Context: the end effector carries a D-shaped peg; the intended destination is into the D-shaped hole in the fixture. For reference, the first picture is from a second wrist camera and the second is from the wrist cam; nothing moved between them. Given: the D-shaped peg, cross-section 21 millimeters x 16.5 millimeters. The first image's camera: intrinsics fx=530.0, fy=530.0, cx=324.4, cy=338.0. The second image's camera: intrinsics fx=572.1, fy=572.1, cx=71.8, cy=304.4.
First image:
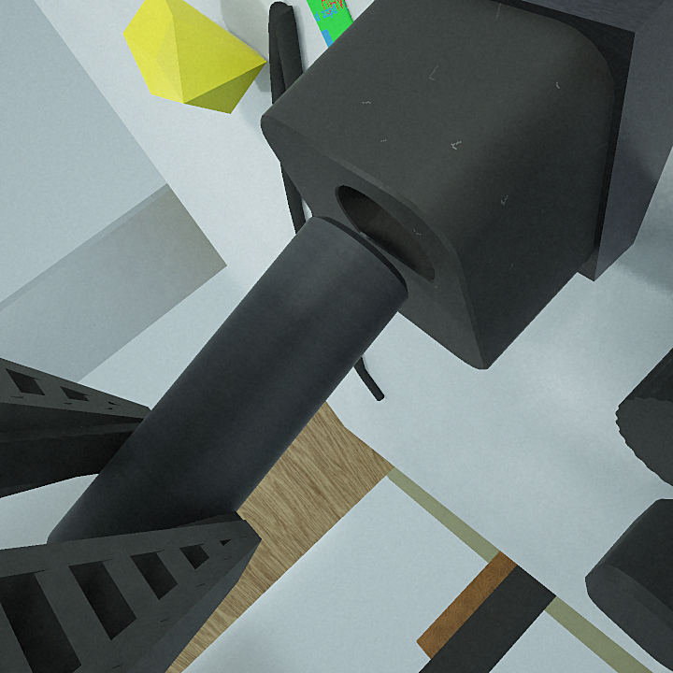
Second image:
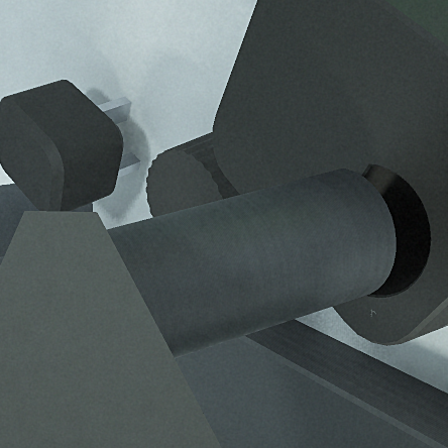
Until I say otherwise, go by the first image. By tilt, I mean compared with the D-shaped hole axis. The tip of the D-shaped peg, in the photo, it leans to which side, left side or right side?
left

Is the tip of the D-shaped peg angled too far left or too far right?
Too far left

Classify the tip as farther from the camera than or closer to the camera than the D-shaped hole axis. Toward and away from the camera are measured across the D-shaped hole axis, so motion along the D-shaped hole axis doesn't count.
farther

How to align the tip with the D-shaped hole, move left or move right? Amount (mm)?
right, 1 mm
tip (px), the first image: (362, 254)
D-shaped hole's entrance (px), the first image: (383, 236)
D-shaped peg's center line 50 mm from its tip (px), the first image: (169, 491)
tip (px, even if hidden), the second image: (347, 231)
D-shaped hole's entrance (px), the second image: (367, 232)
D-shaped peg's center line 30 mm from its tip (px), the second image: (182, 280)
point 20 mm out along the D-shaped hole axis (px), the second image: (269, 261)
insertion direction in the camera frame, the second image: [0.91, -0.26, 0.32]
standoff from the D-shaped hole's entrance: 4 mm
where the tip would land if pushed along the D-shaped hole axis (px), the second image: (368, 225)
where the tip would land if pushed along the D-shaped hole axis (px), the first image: (380, 235)
